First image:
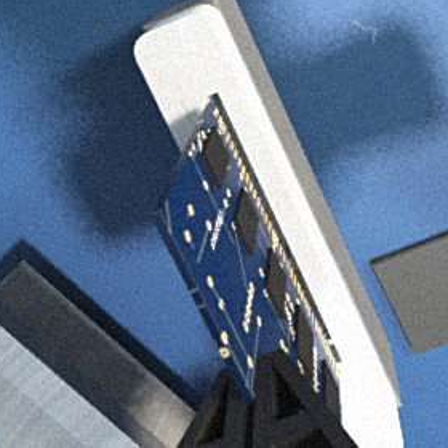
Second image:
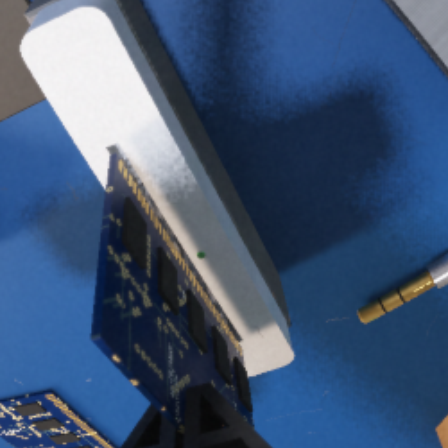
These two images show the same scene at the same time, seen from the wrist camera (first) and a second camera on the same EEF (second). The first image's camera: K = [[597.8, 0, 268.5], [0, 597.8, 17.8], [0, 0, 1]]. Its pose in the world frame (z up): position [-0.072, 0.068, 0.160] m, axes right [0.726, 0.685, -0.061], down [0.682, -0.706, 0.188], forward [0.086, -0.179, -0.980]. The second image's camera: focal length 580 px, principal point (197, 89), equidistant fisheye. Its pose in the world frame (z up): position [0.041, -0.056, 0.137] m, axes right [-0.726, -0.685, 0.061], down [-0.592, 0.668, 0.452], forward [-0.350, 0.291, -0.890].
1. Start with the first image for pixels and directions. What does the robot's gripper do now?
It's lined up and straight, so slide it straight in.
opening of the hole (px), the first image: (277, 234)
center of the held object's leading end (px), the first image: (275, 241)
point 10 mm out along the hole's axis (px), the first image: (274, 260)
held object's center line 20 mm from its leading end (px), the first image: (270, 300)
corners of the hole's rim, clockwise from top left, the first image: (205, 97), (217, 92), (343, 361), (331, 365)
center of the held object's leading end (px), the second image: (185, 267)
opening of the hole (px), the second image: (184, 260)
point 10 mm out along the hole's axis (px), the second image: (186, 291)
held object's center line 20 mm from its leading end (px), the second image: (190, 333)
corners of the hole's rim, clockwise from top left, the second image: (105, 148), (118, 142), (243, 340), (233, 343)
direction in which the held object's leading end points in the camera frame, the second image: [-0.06, -0.45, 0.89]
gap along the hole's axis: 3 mm
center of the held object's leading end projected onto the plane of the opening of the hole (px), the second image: (184, 259)
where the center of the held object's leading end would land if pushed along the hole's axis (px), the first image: (276, 235)
